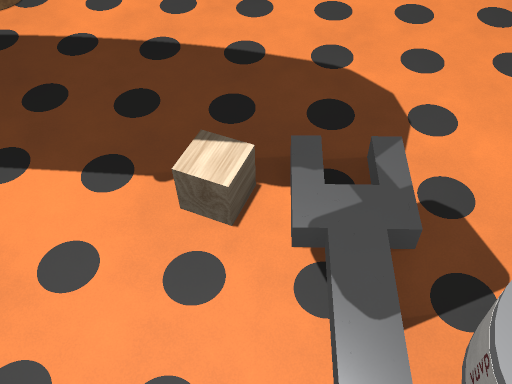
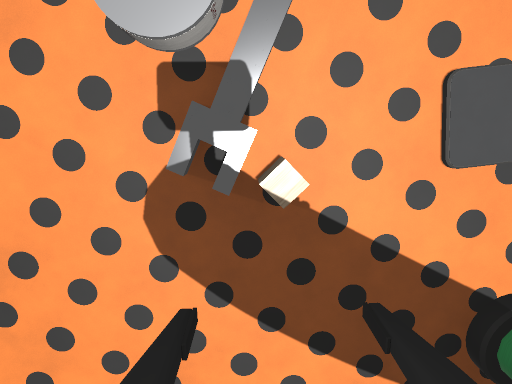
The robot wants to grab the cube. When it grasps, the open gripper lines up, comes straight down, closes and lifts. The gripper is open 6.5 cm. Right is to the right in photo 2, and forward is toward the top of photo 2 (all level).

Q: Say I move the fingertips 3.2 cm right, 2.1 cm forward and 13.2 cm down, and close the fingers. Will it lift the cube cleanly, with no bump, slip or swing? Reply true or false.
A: false

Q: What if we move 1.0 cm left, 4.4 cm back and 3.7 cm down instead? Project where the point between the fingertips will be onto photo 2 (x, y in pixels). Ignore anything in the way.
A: (253, 342)

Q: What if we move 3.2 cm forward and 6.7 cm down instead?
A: (269, 195)

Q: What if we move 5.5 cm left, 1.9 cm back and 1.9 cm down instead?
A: (157, 325)

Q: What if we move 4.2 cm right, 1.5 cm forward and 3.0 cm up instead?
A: (439, 327)

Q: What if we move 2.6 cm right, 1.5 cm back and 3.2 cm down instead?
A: (324, 299)

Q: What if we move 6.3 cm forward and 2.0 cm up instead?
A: (291, 153)

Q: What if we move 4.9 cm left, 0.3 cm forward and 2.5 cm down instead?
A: (172, 274)
